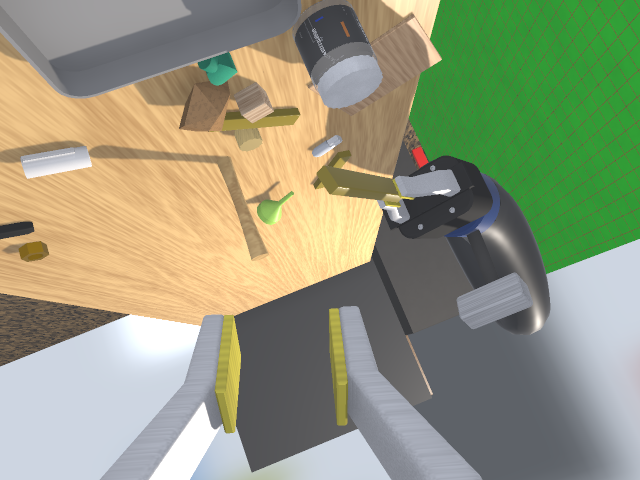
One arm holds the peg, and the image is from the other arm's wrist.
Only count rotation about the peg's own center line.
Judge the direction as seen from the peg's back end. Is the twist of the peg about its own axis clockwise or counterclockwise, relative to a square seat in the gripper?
clockwise
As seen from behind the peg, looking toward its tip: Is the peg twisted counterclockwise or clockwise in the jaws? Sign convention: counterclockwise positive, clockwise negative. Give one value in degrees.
-12
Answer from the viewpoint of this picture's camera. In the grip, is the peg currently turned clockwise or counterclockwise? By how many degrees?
12 degrees counterclockwise
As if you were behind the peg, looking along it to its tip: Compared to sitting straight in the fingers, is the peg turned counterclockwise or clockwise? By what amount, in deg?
12 degrees clockwise
